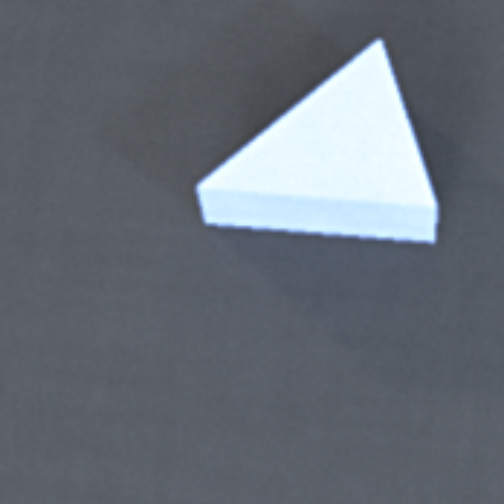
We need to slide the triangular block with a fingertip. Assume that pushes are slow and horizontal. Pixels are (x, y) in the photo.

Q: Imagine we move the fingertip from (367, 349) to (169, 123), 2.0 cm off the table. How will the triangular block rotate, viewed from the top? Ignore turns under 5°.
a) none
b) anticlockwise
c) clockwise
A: c
